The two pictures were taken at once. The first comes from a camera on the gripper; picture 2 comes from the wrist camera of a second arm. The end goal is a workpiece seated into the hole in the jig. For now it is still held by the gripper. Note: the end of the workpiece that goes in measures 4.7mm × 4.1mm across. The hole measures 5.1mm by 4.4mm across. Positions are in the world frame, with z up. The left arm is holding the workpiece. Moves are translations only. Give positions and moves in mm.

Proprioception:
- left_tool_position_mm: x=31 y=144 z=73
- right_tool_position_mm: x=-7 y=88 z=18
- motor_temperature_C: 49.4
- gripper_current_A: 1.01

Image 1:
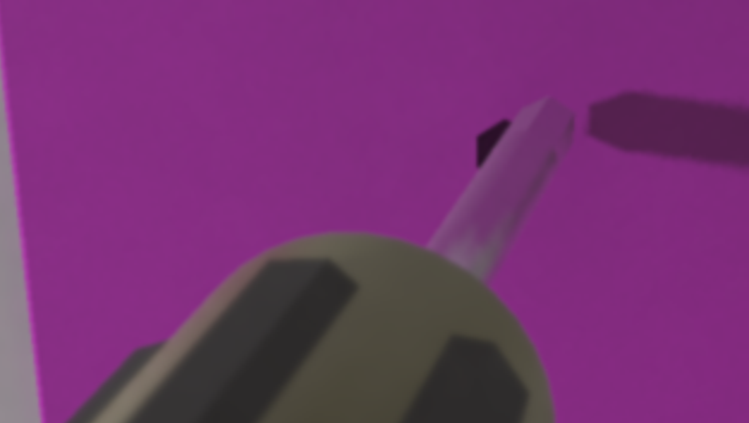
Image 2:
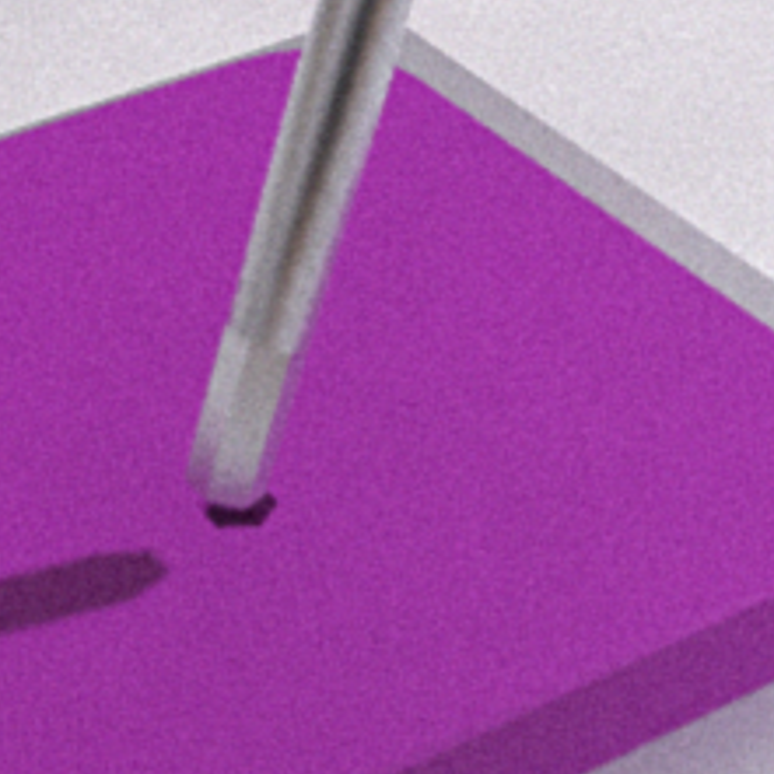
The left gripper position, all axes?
x=31 y=144 z=73
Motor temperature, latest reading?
49.4 C
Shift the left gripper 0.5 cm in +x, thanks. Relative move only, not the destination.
x=5 y=0 z=0
